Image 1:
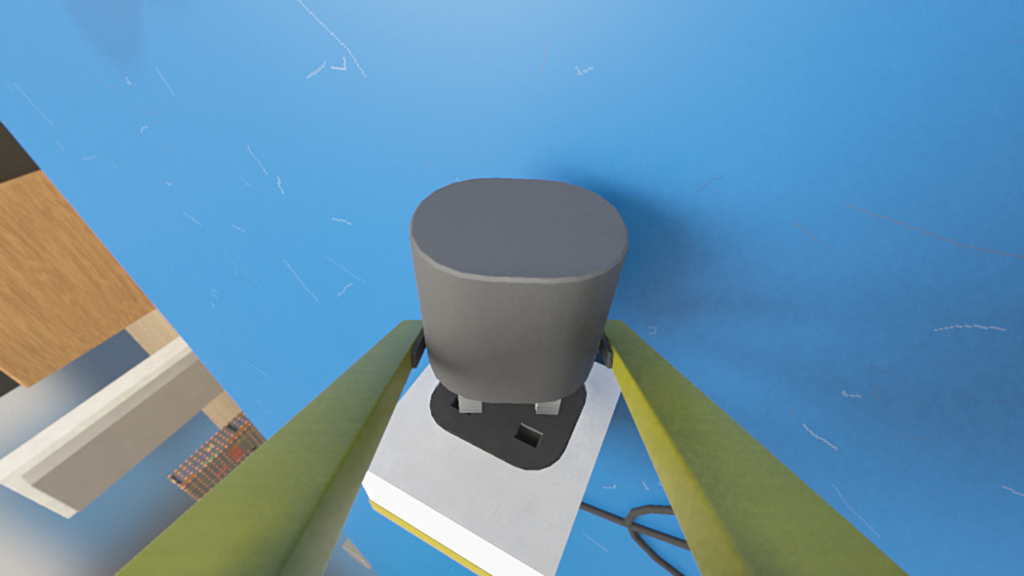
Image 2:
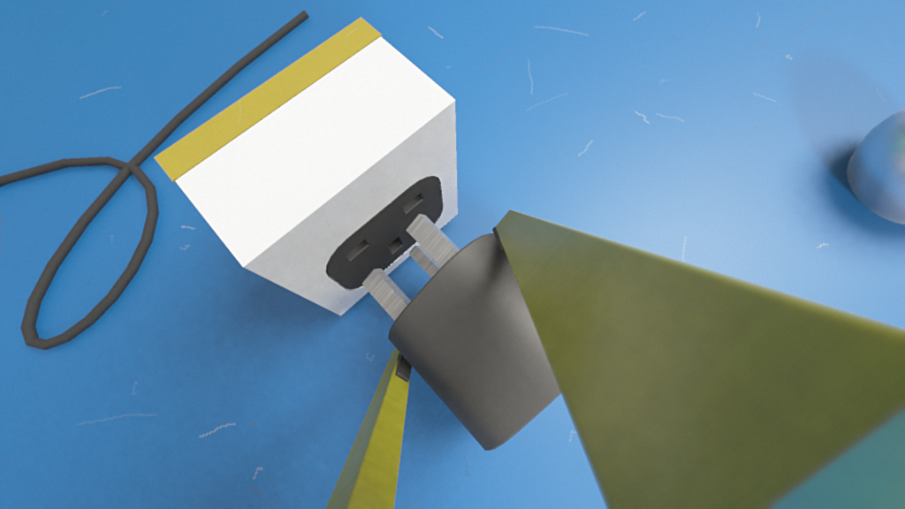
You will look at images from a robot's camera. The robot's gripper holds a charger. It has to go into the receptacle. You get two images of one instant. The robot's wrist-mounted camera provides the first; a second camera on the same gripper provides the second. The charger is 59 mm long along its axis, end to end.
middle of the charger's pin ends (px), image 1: (509, 380)
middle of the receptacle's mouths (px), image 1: (509, 395)
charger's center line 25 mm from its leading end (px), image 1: (512, 327)
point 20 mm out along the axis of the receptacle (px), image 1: (512, 356)
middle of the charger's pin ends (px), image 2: (406, 249)
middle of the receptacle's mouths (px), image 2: (391, 237)
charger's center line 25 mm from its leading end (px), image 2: (460, 304)
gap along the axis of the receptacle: 5.9 mm
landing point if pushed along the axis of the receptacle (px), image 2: (395, 236)
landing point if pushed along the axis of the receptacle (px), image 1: (508, 391)

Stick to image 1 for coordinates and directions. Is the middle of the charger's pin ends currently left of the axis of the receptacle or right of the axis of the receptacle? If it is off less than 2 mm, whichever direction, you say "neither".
neither

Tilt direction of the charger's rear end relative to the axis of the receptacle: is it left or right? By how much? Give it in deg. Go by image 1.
0.0°

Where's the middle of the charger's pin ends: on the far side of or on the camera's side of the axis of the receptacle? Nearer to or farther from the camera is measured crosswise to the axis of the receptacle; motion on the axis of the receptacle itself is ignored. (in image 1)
far side

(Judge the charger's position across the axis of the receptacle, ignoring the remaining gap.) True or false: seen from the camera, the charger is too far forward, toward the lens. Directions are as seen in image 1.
False

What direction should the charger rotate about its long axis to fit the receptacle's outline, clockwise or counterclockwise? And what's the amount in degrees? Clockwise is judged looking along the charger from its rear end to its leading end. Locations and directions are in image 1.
26.7° clockwise

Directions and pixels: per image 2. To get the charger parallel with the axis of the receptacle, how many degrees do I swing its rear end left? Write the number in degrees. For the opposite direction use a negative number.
0.0
